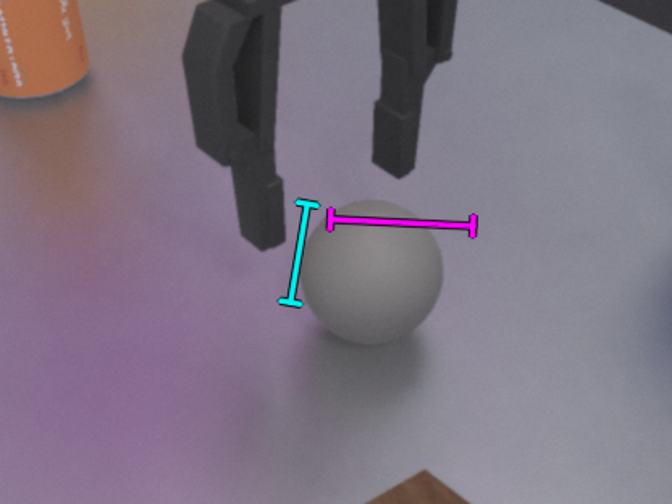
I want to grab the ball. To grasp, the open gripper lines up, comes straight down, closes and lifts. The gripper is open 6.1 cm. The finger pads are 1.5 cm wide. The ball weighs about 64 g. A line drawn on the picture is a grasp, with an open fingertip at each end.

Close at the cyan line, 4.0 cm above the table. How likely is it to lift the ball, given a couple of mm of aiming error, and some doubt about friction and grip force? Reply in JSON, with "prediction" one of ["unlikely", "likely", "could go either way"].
{"prediction": "unlikely"}
